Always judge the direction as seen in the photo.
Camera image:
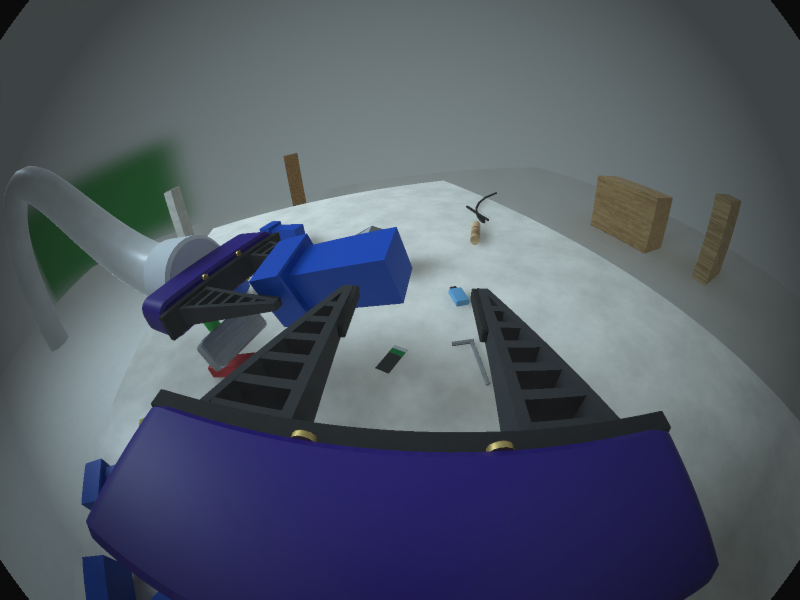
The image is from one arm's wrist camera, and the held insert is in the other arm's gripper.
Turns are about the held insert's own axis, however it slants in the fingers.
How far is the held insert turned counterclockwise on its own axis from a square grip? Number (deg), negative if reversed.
12.5
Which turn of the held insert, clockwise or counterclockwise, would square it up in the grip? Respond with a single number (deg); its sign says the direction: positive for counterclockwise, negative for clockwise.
-12.5
